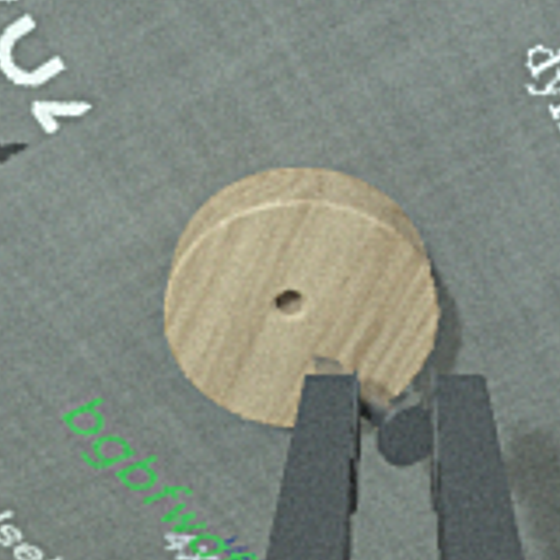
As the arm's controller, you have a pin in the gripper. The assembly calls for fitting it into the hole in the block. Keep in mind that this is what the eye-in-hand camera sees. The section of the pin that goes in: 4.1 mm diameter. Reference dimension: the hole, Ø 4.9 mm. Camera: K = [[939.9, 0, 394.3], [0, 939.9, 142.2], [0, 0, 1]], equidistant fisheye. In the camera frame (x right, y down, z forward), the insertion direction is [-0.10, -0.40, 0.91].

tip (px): (313, 356)
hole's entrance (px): (290, 305)
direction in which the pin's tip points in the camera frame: [-0.47, -0.15, 0.87]
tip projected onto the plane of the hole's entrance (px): (311, 314)
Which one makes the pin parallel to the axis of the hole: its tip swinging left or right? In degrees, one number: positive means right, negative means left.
22
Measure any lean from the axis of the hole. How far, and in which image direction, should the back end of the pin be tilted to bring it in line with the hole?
22° to the left
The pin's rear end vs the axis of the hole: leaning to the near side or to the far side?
near side
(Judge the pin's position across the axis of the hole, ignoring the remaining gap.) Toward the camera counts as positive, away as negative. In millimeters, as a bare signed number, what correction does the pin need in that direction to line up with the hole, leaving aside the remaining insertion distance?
2
